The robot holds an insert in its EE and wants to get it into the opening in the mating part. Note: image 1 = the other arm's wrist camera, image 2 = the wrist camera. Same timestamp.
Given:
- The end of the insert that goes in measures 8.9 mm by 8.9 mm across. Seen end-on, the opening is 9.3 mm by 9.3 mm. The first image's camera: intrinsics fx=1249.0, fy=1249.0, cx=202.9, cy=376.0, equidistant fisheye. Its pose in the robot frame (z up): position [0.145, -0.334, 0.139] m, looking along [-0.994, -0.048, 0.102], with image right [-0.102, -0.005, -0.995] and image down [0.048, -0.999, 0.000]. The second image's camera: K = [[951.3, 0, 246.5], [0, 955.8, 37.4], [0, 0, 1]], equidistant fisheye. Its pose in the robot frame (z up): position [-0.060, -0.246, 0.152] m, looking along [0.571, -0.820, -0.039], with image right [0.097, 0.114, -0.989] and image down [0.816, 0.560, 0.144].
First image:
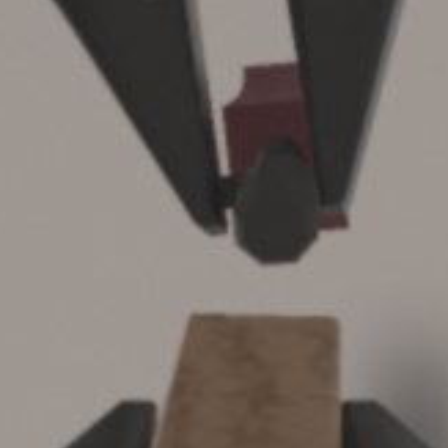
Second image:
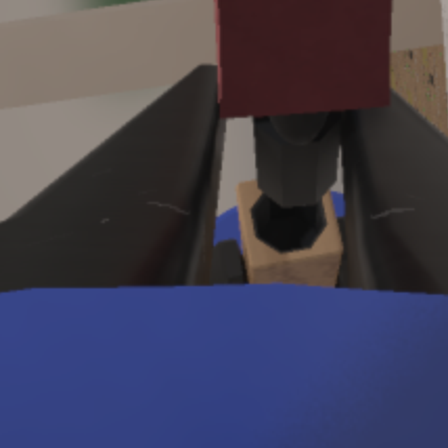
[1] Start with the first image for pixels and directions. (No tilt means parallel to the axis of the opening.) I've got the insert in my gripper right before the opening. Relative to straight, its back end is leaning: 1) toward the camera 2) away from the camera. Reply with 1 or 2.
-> 2
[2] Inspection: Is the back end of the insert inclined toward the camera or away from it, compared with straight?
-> The back end is inclined 5° away from the camera.
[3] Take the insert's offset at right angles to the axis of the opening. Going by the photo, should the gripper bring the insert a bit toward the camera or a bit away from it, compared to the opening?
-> A bit away from the camera, 4 mm.
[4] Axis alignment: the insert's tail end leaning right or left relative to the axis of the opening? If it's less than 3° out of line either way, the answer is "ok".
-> ok
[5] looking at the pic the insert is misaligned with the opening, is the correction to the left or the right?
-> to the right
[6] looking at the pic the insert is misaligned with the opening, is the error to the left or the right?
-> to the left
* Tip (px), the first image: (273, 230)
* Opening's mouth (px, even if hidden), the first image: (263, 382)
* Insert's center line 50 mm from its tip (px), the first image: (292, 135)
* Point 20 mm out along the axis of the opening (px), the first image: (274, 288)
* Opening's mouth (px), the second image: (288, 217)
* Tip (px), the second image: (295, 179)
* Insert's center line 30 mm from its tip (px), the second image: (296, 23)
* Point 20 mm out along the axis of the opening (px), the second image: (290, 162)
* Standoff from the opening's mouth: 25 mm
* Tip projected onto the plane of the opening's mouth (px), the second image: (292, 246)
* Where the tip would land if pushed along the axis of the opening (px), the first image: (259, 337)
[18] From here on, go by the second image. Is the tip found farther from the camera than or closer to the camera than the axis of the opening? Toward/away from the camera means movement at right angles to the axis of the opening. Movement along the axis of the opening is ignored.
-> Closer
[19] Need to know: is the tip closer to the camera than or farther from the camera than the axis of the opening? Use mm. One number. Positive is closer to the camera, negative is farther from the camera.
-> 4
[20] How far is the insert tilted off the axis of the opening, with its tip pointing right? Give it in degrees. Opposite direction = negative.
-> 1
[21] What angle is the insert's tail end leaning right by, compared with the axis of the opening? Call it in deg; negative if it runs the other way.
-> -1
